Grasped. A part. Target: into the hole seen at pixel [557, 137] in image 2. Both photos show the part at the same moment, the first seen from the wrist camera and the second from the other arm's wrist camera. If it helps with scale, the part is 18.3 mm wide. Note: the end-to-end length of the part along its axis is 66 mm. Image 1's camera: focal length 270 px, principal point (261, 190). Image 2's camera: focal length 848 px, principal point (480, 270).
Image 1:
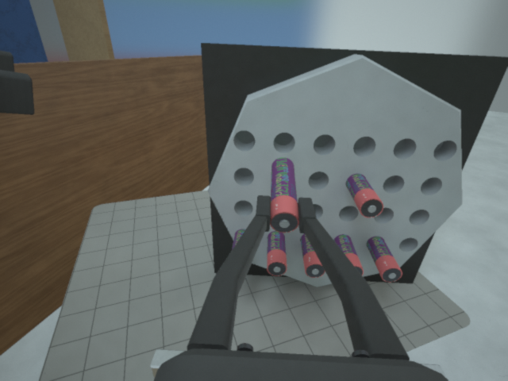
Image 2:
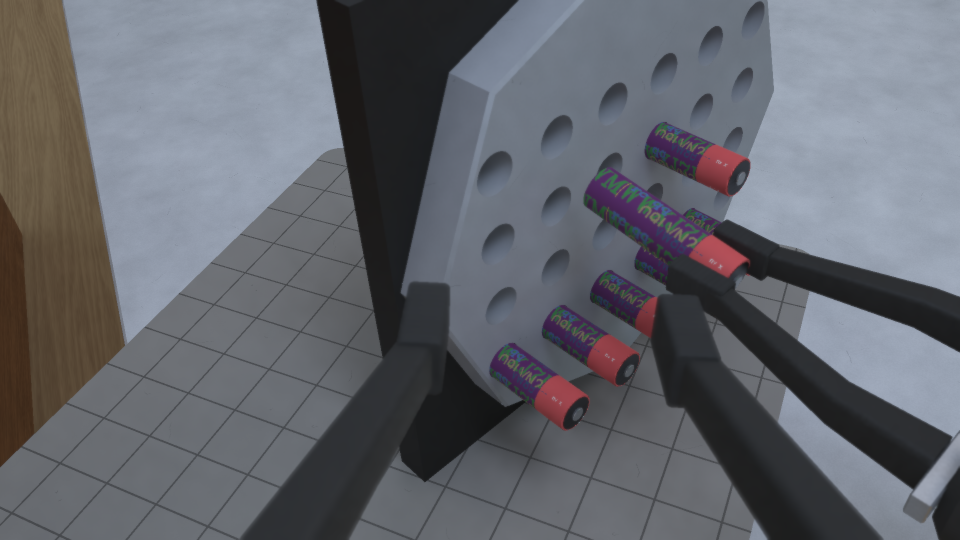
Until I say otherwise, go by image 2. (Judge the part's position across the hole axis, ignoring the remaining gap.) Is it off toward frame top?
No
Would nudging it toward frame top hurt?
No
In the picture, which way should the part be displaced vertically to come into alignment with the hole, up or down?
Up
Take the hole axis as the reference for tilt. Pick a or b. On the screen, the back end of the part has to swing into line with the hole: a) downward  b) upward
b
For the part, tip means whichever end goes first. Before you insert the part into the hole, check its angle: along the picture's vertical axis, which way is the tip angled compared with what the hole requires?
Up
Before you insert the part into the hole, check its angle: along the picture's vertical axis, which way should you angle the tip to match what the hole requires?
Down
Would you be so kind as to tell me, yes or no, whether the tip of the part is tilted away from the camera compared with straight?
No
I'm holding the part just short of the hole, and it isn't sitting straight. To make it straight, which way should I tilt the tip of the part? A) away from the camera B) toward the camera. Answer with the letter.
A
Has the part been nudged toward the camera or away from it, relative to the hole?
Away from it
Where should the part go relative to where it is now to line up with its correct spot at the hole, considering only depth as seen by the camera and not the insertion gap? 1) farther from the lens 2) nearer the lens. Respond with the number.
2
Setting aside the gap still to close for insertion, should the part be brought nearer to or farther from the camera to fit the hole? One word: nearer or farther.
nearer
